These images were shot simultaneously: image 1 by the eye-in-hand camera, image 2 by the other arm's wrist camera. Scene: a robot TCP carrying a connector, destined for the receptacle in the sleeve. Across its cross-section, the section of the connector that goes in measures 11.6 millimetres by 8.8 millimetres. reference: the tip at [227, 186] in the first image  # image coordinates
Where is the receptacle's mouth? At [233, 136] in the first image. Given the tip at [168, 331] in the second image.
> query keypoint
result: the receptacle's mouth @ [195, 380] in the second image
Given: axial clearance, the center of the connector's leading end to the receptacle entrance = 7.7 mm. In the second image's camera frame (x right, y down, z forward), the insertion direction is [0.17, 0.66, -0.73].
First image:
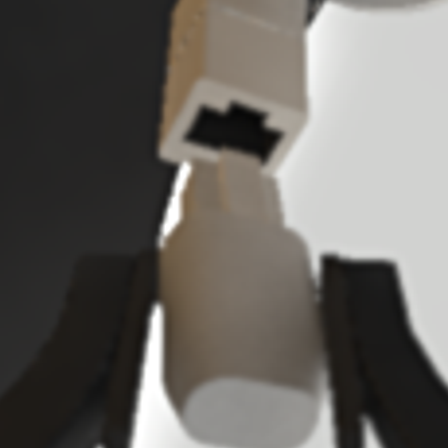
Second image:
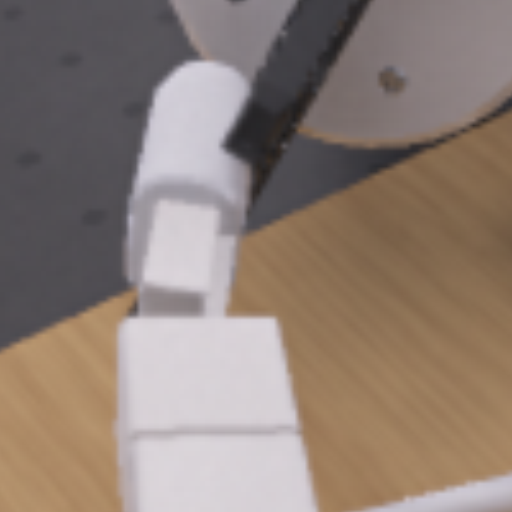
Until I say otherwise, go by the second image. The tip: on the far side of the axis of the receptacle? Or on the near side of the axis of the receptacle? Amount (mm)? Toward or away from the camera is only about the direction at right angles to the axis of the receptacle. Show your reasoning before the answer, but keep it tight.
The second image: tip at [168, 331], receptacle at [195, 380]
The first image: tip at [227, 186], receptacle at [233, 136]
Let g be the gap along the axis, d the offset away from the second image's camera, and s the offset to the right in the second image
s ≈ -2.0 mm
In the second image it looks 5.4 mm out along the axis: 0.65 g - 0.76 d - 0.01 s = 5.4
In the first image it looks -0.6 mm across the axis (right is positive): -0.87 d + 0.5 s = -0.6
Solving: g = 7.7 mm, d = -0.5 mm
Final answer: Near side, 0.5 mm
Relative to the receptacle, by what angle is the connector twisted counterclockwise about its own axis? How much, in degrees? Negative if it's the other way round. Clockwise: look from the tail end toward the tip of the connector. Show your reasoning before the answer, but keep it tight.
Across its tip, its midline runs from [126, 324] to [210, 337]
Matched to the receptacle, that would run from [125, 326] to [210, 335]
So it's rolled about 3° counterclockwise
Final answer: 3
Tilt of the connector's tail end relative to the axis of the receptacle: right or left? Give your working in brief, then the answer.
Tip at [168, 331]
30 mm back along its center line: [196, 170]
If it were straight, that would be at [147, 170]
The difference has a component of 48.6 px right
At about 8.56 px/mm, that's 48.6 / 8.56 = 5.7 mm
Its tail end leans asin(5.7 / 30) = 11° that way, so its tip points left
Final answer: Right
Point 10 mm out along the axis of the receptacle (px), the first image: [231, 187]
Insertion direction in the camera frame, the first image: [-0.06, -0.70, 0.71]
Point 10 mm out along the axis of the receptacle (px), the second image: [186, 318]
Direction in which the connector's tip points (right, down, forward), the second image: [-0.02, 0.66, -0.75]
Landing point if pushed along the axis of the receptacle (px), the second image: [174, 379]
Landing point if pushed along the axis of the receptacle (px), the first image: [228, 147]
